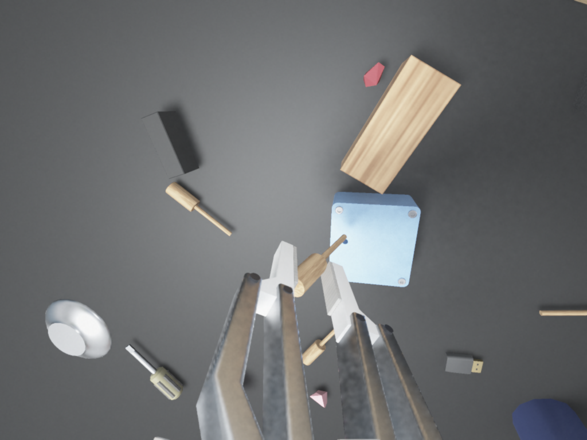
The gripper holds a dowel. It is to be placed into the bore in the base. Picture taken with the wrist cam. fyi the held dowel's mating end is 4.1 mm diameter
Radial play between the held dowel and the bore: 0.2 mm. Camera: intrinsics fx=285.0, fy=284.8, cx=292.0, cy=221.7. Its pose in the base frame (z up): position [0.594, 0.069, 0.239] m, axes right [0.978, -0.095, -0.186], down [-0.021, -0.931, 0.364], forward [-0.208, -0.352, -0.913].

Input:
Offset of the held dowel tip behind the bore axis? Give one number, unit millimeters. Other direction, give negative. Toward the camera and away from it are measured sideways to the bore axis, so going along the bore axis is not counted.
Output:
-11
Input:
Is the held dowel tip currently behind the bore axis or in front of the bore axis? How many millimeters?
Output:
11 mm in front
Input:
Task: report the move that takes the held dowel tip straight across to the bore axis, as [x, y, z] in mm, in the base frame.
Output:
[-0.1, -11.1, 0.0]
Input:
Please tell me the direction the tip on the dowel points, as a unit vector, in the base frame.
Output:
[0.36, -0.01, -0.93]
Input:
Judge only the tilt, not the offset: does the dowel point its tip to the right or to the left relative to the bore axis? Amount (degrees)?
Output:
21° right
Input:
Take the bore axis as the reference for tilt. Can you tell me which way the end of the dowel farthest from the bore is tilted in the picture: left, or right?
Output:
Left
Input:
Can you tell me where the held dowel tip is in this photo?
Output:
(344, 236)
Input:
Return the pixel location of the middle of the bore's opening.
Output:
(345, 241)
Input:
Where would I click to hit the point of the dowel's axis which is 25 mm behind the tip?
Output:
(329, 251)
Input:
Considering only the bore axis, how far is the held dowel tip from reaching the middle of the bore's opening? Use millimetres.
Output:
15 mm
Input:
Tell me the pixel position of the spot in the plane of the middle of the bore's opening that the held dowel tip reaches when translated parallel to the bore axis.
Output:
(344, 228)
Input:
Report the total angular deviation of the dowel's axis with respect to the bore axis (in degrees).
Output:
21
